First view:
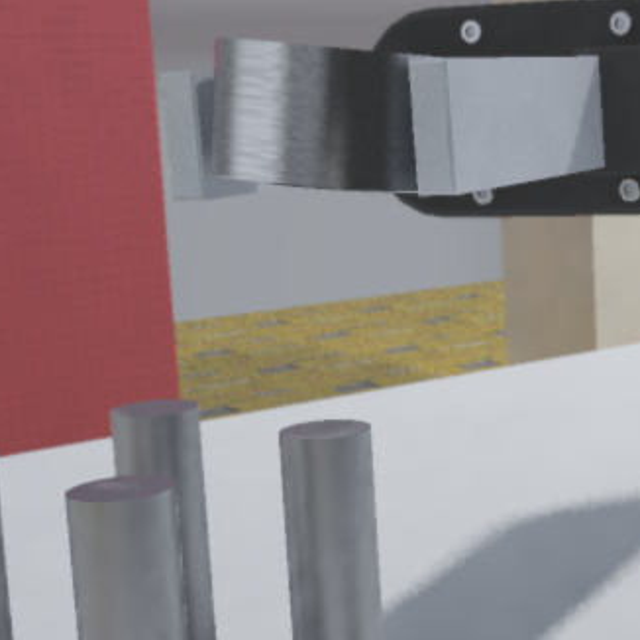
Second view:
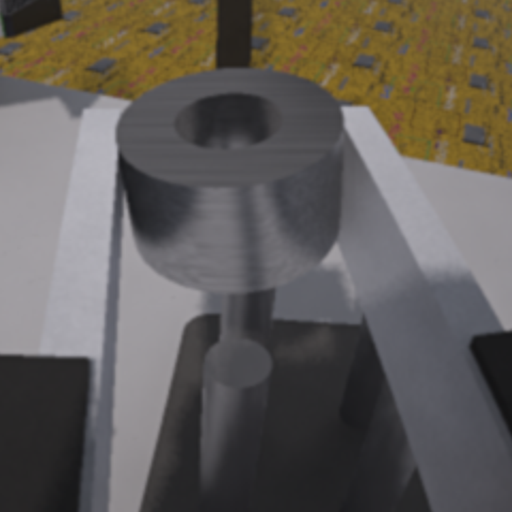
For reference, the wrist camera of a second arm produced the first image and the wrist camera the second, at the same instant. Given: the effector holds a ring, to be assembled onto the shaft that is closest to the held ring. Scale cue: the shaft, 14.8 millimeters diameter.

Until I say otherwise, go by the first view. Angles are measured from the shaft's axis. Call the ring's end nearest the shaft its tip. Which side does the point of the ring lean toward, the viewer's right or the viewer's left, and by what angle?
The viewer's left, 6°
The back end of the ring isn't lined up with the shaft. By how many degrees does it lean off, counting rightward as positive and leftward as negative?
+6°
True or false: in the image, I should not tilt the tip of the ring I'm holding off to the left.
True
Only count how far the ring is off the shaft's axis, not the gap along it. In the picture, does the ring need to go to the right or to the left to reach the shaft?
It needs to go to the left.
